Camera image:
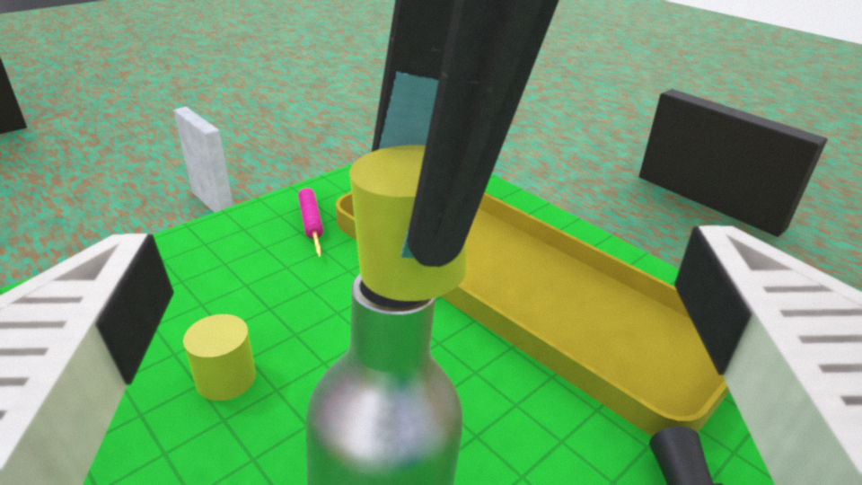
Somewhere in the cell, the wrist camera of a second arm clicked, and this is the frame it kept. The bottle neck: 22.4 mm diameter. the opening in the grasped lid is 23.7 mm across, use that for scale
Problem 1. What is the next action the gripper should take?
Swing the grasped lid's back end 6° right, pivoting on its leading end. Move the grasped lid 0.47 cm left and 0.35 cm to the near side. Then slide it straight on.
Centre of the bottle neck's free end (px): [394, 286]
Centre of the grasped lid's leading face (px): [413, 268]
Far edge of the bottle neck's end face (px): [396, 264]
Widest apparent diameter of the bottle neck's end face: 81 px
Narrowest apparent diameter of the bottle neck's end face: 47 px
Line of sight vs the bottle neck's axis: 55°
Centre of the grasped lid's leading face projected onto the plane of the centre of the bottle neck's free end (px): [412, 280]
